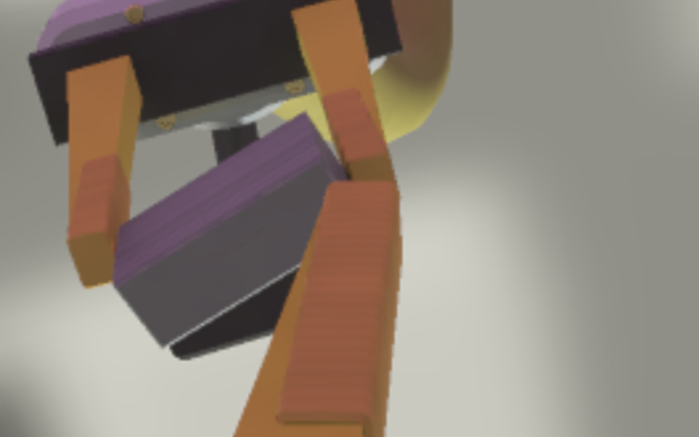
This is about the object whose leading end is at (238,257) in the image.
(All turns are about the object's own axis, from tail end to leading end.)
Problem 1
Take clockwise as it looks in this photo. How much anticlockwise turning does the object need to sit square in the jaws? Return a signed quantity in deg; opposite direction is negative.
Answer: -17.2
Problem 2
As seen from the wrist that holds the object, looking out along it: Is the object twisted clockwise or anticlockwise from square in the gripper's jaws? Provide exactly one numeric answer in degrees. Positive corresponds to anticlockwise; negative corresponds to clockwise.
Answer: -17.2
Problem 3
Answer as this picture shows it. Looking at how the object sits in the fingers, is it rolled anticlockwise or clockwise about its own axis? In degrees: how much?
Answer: Anticlockwise, 17.2°
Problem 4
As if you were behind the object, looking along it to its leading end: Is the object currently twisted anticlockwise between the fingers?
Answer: No
